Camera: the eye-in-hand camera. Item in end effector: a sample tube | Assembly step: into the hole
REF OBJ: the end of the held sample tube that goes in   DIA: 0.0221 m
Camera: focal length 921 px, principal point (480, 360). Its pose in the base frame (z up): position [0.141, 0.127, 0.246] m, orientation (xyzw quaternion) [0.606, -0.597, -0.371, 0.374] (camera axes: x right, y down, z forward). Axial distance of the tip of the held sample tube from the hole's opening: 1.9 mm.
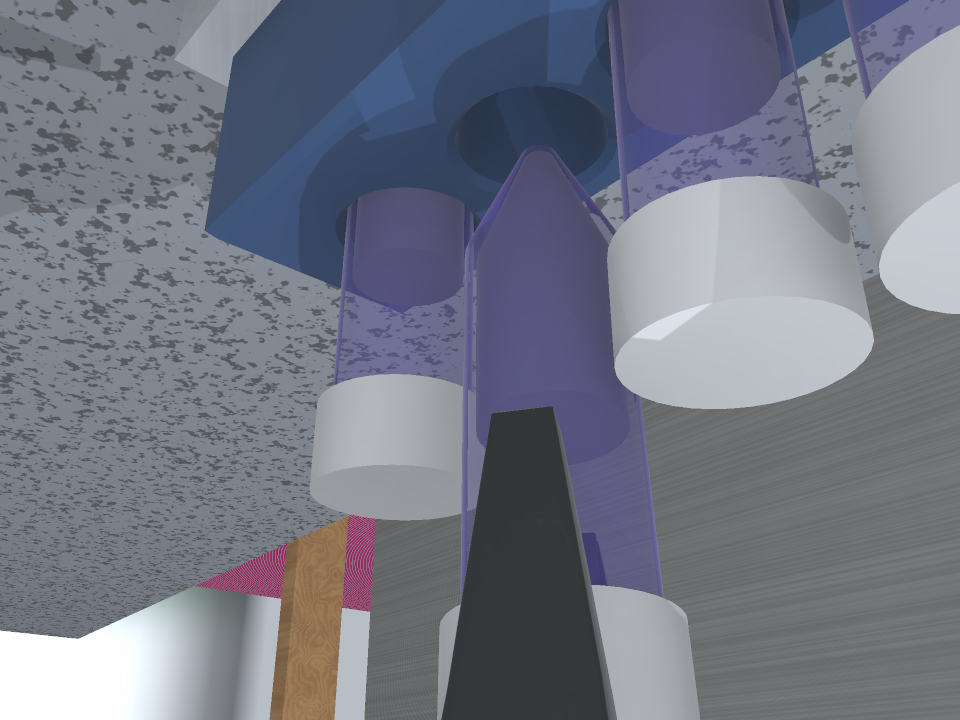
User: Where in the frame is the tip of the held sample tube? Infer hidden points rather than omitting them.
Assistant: (538, 158)
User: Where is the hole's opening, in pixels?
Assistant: (531, 146)
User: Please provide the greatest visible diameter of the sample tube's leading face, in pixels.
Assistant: 37
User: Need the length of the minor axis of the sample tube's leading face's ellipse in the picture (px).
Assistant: 27
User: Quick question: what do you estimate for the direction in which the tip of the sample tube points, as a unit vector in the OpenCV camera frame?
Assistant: [0.00, -0.83, 0.56]
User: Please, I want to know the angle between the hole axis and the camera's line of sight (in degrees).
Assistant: 50.5
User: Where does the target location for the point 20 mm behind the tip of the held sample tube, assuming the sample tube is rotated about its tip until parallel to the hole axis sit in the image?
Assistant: (542, 270)
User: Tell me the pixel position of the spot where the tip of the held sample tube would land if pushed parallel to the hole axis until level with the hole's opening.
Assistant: (538, 148)
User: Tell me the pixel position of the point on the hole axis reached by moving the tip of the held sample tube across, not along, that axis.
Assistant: (531, 156)
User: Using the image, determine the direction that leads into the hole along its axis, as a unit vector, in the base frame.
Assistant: [0.00, 0.00, -1.00]
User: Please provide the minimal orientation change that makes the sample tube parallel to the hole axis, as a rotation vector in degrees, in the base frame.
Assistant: [0, -7, 0]
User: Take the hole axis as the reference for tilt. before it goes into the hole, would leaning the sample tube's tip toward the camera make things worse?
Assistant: no
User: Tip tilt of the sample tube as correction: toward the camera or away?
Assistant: As correction, the tip should be tilted 7.4° toward the camera.
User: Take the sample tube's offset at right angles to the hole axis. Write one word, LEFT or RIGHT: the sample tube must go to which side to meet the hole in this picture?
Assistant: LEFT
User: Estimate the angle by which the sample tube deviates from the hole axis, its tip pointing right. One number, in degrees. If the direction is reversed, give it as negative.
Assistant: -0.7
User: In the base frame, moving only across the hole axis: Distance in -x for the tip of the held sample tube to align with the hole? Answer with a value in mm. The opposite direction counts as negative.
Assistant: -0.4
